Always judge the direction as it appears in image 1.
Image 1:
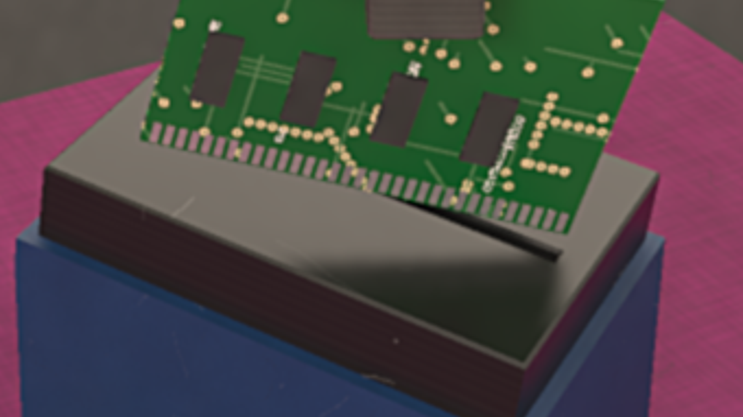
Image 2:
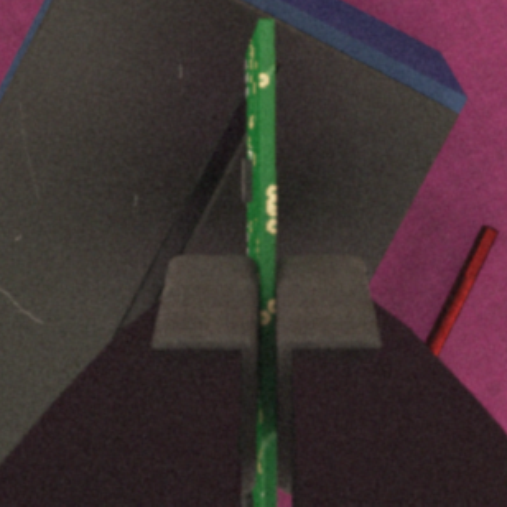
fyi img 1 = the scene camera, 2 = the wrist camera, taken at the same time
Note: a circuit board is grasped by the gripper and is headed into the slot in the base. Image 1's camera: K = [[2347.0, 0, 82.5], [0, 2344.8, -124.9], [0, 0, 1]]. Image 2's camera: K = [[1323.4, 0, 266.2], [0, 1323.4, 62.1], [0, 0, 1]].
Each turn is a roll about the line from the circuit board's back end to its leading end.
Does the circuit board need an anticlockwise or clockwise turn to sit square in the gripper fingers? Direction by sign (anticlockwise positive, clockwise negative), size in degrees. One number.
0
